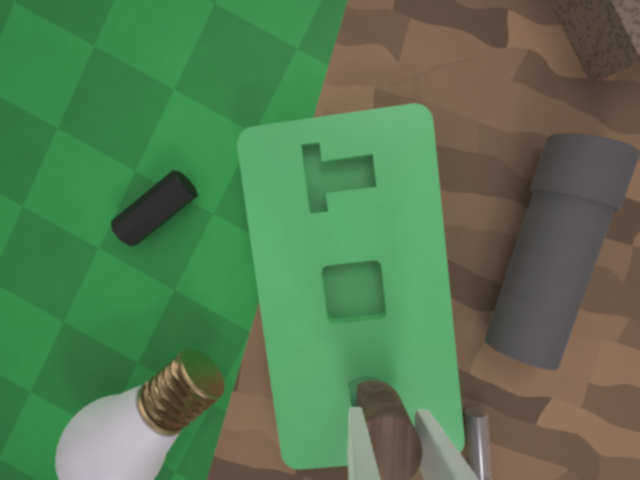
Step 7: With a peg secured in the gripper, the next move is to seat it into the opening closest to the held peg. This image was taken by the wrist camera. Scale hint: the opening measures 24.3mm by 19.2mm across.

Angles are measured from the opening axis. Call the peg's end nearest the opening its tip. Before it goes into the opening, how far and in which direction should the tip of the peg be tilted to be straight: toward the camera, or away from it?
3° toward the camera

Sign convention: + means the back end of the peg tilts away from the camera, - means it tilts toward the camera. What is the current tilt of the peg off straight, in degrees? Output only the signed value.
-3

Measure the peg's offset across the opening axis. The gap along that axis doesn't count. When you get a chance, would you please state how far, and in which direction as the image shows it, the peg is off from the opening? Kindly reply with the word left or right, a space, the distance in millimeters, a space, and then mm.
right 2.0 mm

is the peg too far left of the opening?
no

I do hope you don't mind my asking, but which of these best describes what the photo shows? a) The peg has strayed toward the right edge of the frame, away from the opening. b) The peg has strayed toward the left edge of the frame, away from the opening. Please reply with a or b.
a

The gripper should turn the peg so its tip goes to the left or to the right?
So the tip goes to the right.

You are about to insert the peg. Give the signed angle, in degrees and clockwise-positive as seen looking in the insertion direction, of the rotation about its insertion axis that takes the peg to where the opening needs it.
-9°

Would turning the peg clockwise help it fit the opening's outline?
No.

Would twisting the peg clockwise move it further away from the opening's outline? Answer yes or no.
Yes

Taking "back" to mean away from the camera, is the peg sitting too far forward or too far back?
too far forward

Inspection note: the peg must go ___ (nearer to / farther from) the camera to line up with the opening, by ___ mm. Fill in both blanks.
Farther from, 2.4 mm
